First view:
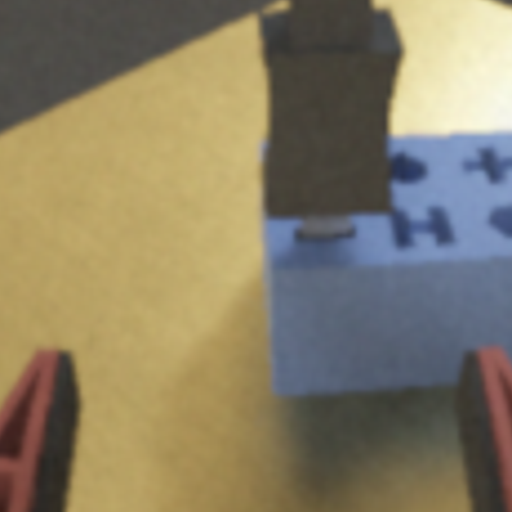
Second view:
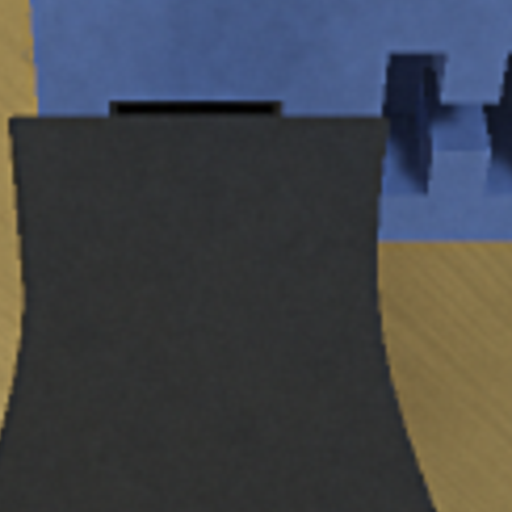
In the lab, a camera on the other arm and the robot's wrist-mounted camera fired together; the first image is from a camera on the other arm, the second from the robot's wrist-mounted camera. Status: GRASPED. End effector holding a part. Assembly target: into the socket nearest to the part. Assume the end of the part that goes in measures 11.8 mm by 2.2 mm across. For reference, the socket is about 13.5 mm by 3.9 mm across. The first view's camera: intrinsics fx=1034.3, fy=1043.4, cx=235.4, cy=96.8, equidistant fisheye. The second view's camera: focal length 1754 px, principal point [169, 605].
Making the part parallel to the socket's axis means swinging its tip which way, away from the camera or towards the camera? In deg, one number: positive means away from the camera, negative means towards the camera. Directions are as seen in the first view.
0
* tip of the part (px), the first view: [325, 232]
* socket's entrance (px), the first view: [325, 232]
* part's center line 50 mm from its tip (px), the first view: [328, 45]
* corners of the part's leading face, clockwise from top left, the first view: [301, 230], [348, 228], [349, 233], [301, 236]
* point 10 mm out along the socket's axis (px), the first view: [325, 198]
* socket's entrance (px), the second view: [195, 127]
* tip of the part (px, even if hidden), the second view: [195, 128]
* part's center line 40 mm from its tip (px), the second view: [201, 469]
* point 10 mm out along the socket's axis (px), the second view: [196, 201]
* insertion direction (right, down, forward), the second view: [0.00, -0.78, 0.63]
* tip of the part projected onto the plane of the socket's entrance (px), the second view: [195, 127]
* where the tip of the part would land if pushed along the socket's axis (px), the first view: [325, 232]
